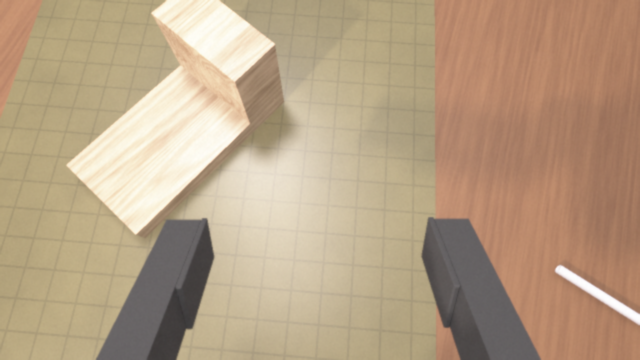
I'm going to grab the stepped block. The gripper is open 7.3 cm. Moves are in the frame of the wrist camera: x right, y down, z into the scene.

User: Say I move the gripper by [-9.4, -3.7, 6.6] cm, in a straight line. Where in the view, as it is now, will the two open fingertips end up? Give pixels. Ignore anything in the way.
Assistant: [60, 145] and [205, 144]

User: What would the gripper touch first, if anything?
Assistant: Nothing
